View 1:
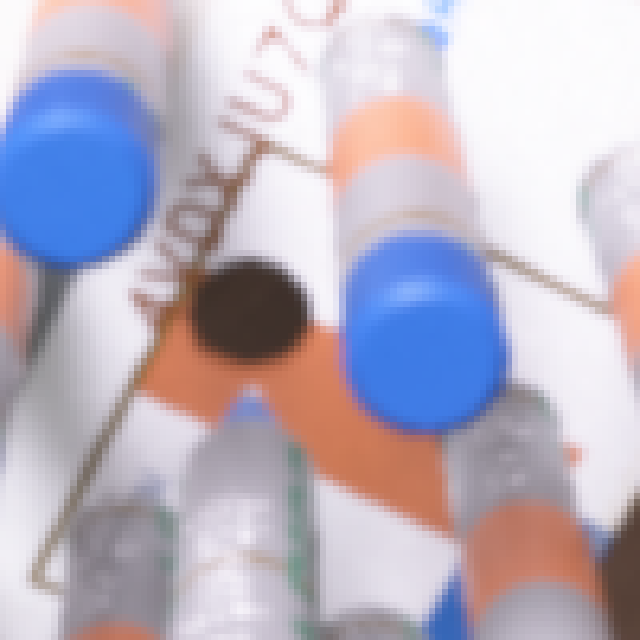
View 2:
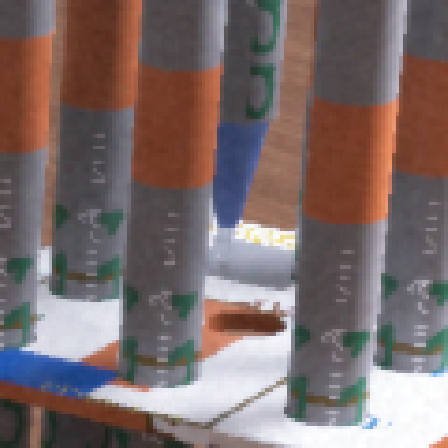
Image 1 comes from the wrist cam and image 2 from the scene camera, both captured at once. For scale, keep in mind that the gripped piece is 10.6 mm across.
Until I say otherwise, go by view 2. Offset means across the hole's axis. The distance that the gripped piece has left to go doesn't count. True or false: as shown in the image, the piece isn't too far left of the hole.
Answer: False
